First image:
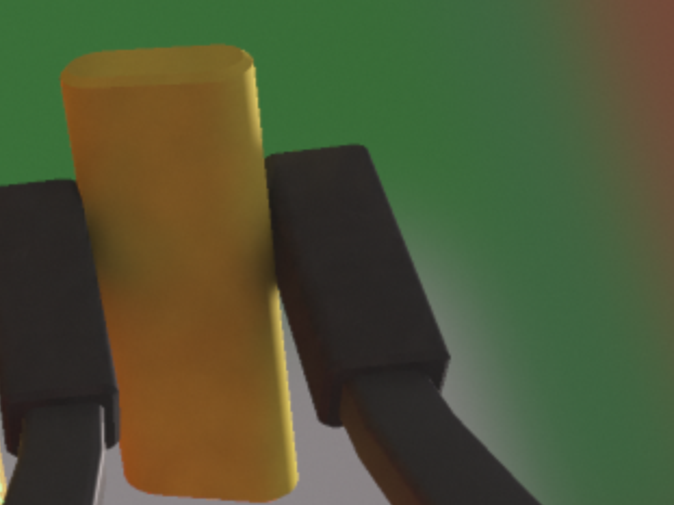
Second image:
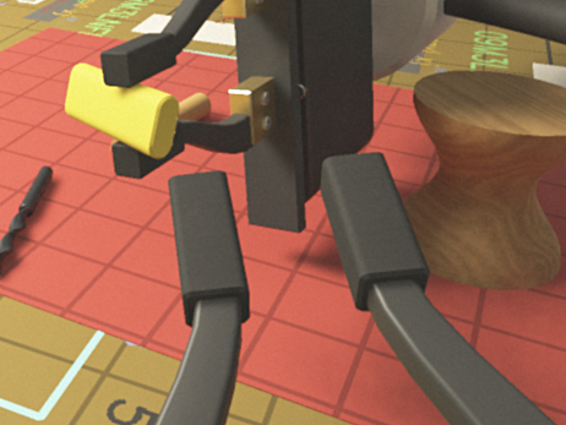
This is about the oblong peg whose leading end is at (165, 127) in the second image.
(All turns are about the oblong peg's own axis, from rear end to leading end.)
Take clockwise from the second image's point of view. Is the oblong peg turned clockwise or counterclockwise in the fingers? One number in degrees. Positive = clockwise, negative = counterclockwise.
+18.9
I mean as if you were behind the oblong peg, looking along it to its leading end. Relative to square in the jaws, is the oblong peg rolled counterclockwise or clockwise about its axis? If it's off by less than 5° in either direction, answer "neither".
Counterclockwise
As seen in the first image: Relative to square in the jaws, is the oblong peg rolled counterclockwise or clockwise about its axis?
Clockwise
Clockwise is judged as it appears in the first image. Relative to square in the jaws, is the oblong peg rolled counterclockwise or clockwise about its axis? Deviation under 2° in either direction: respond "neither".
Clockwise
